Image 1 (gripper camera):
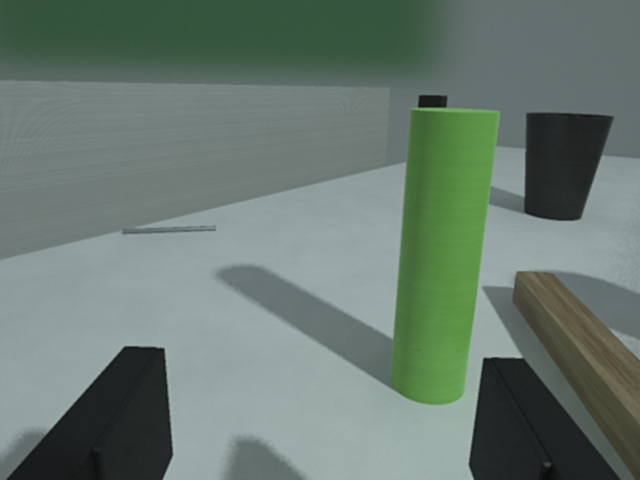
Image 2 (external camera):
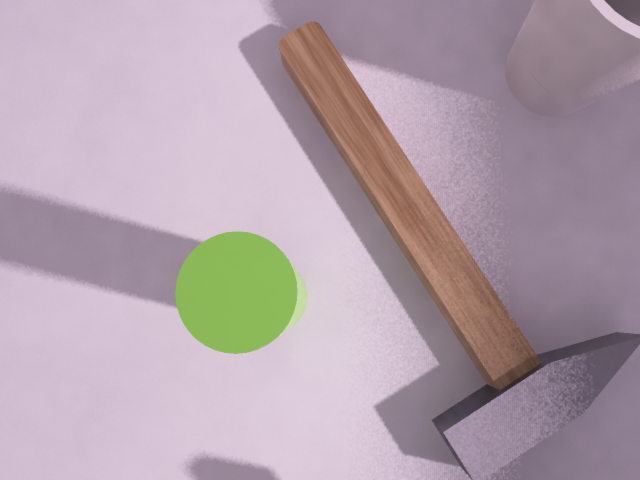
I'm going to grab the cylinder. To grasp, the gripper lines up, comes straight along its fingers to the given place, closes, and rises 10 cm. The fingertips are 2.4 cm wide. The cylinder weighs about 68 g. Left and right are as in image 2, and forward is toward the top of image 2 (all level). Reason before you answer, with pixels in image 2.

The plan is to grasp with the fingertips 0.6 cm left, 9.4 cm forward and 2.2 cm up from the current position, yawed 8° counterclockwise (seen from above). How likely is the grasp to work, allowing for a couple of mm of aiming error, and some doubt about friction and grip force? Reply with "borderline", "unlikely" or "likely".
Open fingertips: (230, 394) and (371, 257)
Their height above the table: 7.8 cm
Way in: clear.
Between the pads: nothing. They close 0.2 cm short of it.
Answer: unlikely
